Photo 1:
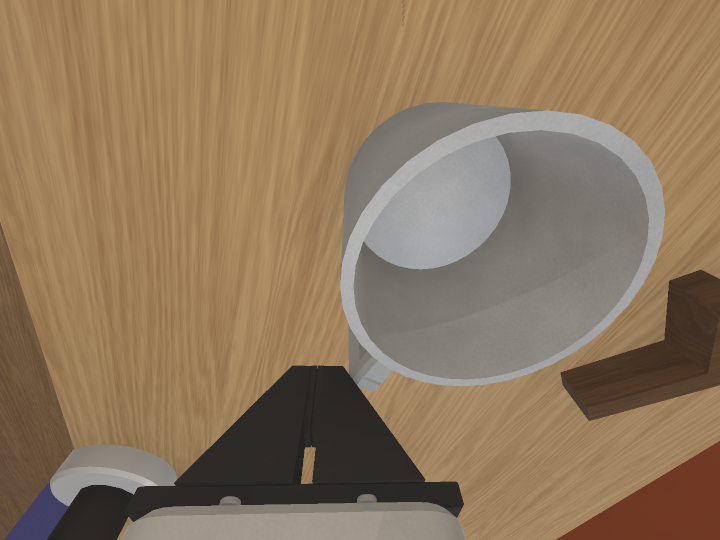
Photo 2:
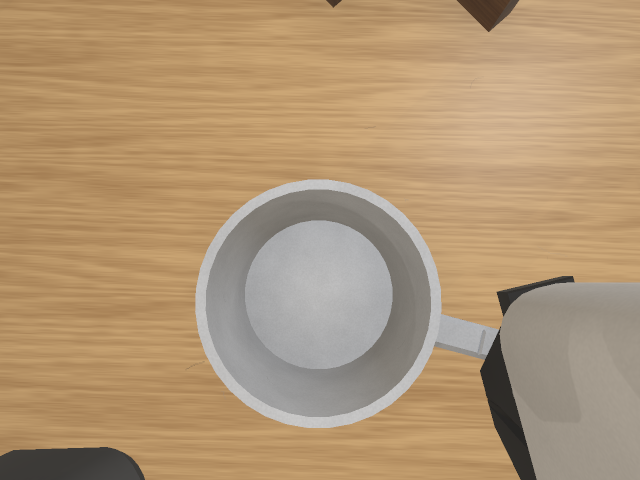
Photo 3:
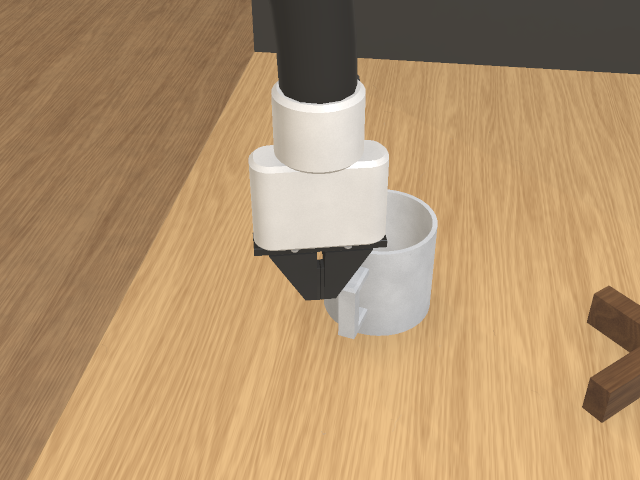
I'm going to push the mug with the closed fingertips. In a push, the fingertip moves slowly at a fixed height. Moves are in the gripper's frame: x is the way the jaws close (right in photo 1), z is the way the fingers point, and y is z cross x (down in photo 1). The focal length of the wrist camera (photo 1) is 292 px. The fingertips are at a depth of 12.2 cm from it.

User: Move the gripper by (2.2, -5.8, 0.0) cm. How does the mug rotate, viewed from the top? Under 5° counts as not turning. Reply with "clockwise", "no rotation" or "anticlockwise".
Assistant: clockwise
